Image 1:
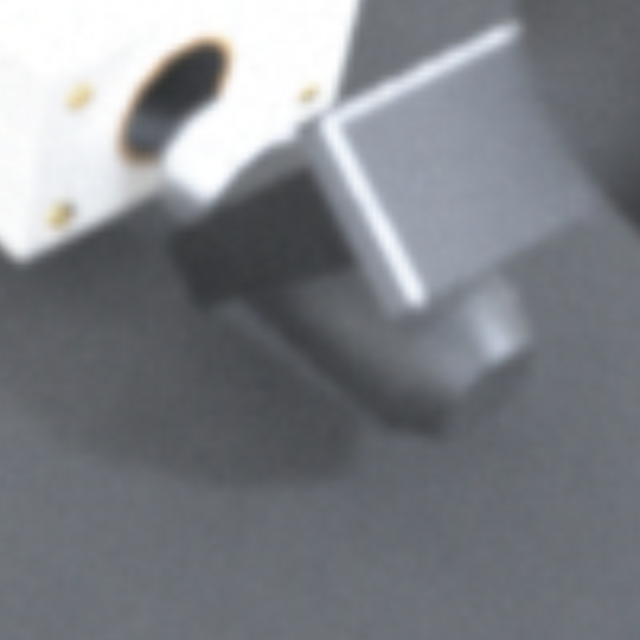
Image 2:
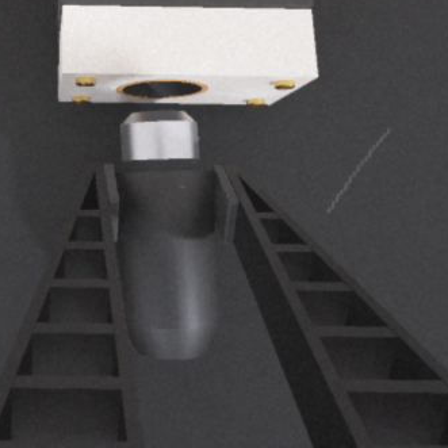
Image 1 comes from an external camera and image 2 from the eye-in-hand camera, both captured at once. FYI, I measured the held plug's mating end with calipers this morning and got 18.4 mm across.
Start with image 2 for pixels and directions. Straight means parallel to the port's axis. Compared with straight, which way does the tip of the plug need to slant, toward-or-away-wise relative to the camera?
Away from the camera
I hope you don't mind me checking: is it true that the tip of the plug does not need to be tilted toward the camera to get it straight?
Yes
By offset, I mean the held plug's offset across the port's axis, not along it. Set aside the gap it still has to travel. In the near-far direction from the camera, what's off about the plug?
It's too far from the camera.
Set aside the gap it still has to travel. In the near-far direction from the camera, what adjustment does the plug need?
Move it nearer the camera.
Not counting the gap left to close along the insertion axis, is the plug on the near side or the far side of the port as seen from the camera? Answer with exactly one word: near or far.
far
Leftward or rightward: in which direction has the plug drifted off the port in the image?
Leftward
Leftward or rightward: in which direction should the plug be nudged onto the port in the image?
Rightward
